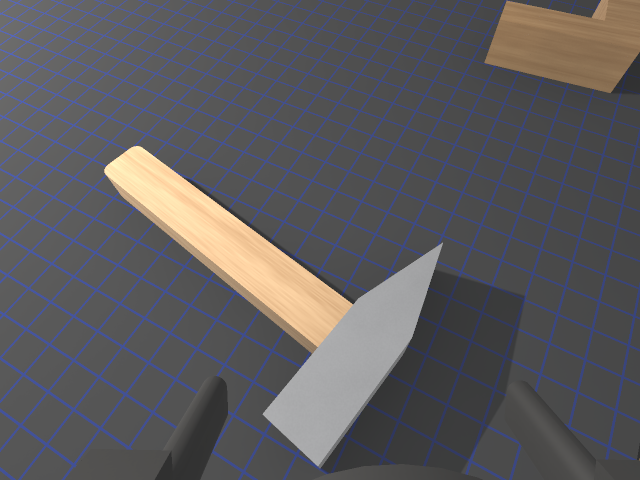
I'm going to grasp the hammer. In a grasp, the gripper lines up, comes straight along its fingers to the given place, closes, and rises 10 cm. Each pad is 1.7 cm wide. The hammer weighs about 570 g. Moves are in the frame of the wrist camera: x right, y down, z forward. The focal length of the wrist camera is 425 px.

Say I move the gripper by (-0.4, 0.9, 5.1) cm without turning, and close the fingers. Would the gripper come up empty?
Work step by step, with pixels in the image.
Open fingertips: (243, 375) and (444, 378)
Their height above the table: 0.9 cm
Way in: clear.
The fingers overlap it by 3.1 cm from their tips.
Width at the pads: 4.9 cm
Once gripped, the pads press on it head-on.
Weight: about 570 g
Center of mass: (343, 346)
The pads can hold that.
Answer: No
